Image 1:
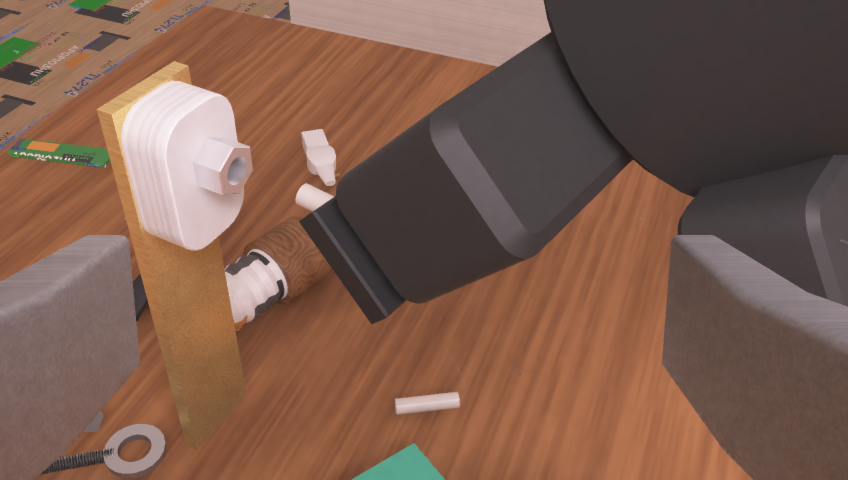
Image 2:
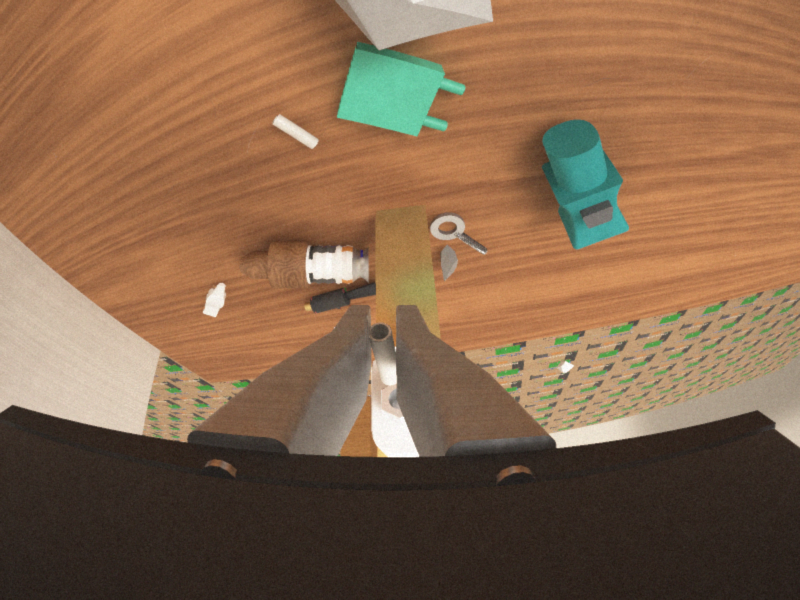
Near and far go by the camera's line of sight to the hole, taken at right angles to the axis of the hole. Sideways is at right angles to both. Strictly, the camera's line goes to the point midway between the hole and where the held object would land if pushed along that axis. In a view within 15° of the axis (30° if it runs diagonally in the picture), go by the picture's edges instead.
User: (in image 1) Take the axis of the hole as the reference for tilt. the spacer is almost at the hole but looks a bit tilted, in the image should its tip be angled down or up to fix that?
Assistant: its tip should be angled down.
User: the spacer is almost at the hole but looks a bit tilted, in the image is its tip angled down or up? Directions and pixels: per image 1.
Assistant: its tip is angled up.
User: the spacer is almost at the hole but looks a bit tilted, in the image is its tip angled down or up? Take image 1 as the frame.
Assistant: its tip is angled up.
